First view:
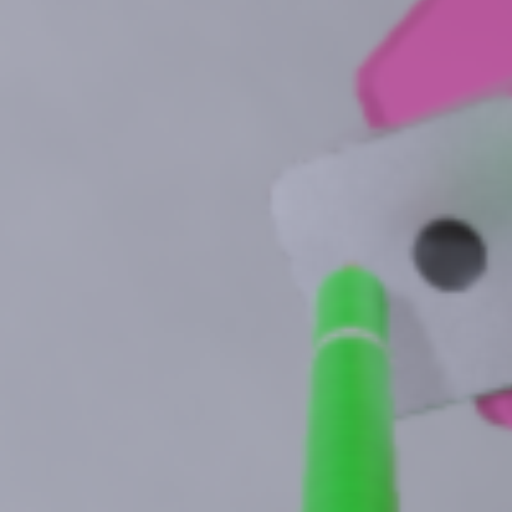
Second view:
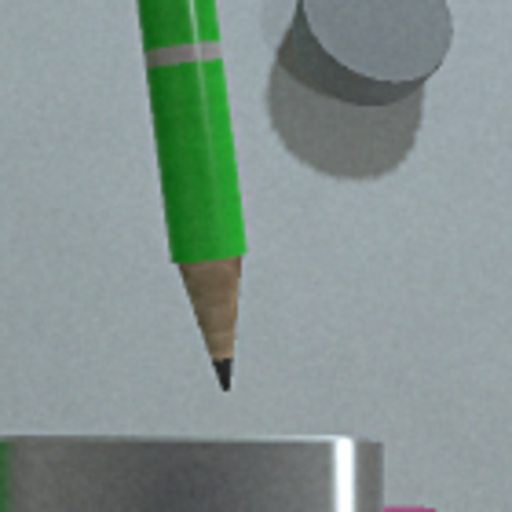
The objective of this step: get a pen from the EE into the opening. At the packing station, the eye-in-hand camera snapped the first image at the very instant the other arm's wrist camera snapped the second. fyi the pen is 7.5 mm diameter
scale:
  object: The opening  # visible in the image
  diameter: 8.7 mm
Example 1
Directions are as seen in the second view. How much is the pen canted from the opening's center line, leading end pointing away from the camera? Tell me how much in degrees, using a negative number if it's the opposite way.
+18.0
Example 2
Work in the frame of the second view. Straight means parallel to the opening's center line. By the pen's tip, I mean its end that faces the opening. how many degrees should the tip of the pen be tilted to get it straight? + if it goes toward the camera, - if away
+18.0°
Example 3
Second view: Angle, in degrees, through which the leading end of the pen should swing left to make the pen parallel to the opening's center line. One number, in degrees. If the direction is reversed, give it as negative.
+7.0
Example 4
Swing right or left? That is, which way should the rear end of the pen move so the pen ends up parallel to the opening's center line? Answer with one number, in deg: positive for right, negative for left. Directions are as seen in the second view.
+7.0
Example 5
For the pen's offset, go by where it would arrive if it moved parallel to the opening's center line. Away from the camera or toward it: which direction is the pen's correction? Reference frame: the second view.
Toward the camera.
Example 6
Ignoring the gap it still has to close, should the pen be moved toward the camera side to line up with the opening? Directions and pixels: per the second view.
Yes
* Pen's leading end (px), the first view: (352, 263)
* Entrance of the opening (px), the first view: (449, 255)
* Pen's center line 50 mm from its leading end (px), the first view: (350, 447)
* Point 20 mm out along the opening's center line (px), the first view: (394, 310)
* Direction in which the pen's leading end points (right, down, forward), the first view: [0.00, -0.33, 0.94]
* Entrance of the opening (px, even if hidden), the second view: (191, 445)
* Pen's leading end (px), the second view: (226, 390)
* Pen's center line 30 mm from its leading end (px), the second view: (186, 79)
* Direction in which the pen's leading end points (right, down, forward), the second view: [0.13, 0.98, 0.16]
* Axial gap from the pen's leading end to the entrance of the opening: 5.8 mm
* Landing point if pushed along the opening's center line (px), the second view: (226, 449)
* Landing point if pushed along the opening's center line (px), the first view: (368, 248)
